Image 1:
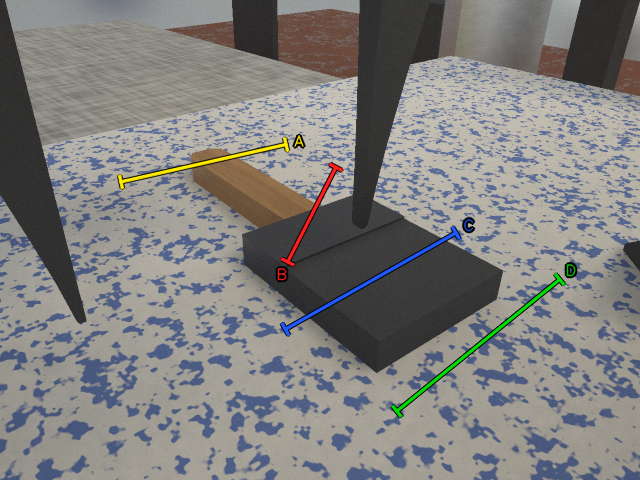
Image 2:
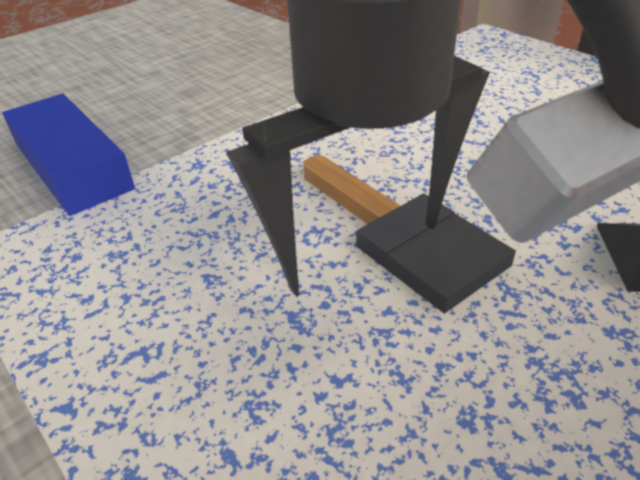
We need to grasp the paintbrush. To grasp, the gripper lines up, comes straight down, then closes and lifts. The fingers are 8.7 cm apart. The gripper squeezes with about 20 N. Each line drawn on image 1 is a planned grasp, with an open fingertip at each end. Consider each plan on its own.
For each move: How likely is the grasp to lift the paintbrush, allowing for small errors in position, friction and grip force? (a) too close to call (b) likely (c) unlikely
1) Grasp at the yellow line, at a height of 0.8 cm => b
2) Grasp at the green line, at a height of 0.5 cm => c
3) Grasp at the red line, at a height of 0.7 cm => c
